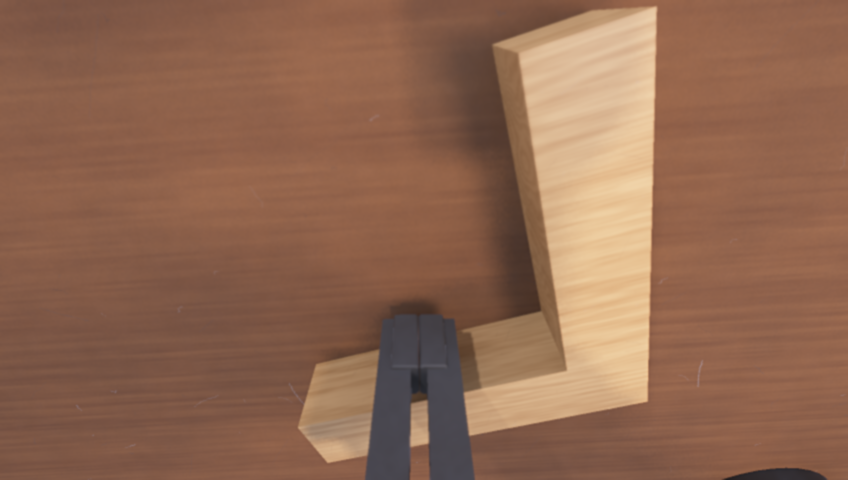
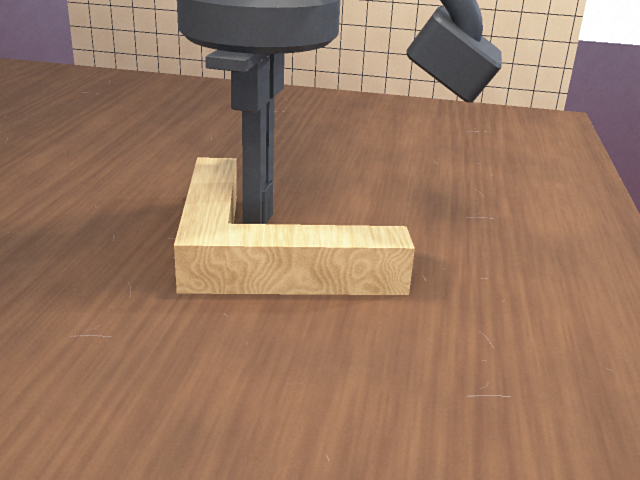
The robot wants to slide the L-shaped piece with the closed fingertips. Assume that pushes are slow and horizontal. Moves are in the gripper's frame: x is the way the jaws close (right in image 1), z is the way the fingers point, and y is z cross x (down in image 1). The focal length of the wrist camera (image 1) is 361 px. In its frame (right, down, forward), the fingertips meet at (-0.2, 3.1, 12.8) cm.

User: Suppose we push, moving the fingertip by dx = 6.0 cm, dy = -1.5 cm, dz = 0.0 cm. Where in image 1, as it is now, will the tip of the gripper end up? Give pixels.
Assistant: (597, 292)

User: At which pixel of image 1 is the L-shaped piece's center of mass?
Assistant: (506, 319)

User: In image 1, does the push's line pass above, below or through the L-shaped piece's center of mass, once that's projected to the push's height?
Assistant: Through it

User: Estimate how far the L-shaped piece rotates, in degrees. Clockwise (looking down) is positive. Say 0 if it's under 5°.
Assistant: 0
